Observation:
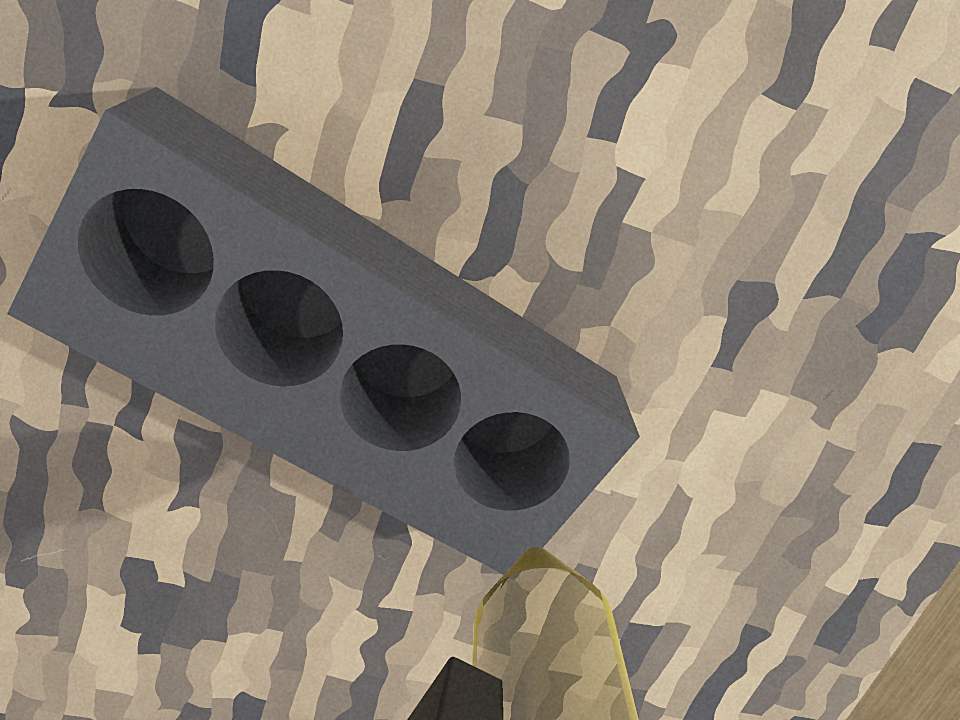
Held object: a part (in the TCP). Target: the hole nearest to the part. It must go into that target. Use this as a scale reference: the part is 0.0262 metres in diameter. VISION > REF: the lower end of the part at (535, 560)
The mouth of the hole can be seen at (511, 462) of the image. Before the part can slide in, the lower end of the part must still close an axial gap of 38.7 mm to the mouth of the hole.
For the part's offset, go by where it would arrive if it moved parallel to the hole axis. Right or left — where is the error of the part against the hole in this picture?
Right

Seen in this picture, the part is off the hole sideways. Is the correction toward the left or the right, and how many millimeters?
Toward the left, 2.7 mm

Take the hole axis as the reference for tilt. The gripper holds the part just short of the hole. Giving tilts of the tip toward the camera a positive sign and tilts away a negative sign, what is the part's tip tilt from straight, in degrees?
-7.5°

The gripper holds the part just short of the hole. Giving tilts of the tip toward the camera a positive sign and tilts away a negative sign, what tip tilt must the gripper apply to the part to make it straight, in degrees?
+7.5°

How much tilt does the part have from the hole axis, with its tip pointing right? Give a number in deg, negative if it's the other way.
0.8

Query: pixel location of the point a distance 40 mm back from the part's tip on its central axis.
(550, 690)

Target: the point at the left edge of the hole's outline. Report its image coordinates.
(454, 469)

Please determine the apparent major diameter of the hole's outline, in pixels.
116 px

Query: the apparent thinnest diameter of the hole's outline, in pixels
98 px

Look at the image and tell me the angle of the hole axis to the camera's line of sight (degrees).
33.0 degrees

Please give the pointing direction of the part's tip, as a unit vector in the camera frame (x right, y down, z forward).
[0.00, -0.32, 0.95]

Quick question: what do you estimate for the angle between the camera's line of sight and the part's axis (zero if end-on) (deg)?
32.0 degrees

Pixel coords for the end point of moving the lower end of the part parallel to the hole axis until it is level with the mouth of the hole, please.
(522, 461)

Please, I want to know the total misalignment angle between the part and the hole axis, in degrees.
7.6 degrees
